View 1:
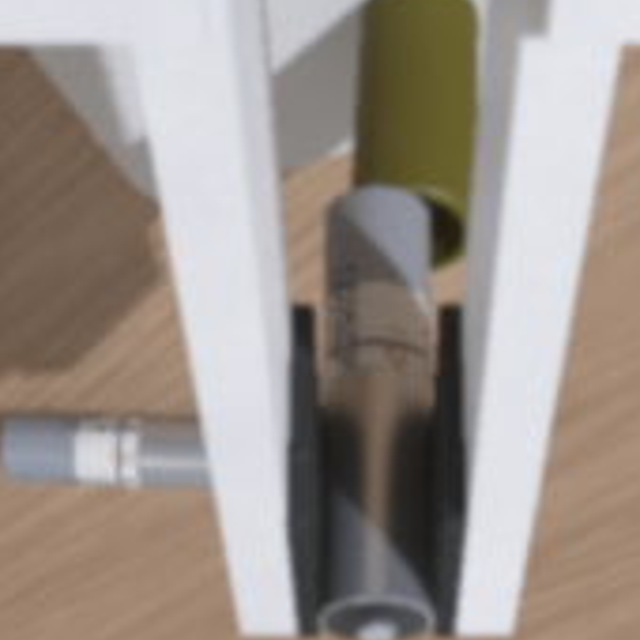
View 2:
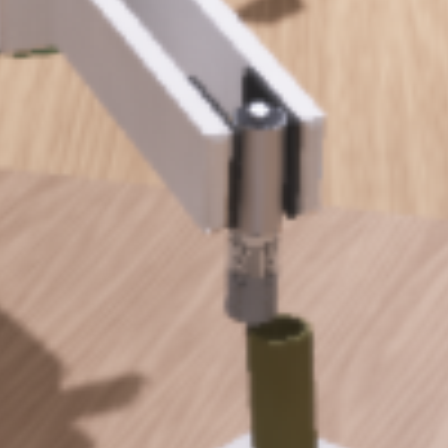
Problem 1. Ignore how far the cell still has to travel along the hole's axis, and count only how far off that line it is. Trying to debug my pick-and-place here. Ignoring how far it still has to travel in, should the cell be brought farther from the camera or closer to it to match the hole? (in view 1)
Farther

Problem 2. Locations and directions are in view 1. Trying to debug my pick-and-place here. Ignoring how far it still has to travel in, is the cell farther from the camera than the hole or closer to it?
Closer

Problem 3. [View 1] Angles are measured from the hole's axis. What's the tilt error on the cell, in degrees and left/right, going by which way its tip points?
2.2° left

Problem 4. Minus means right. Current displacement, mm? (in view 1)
3.7 mm

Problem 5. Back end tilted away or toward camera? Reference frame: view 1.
away
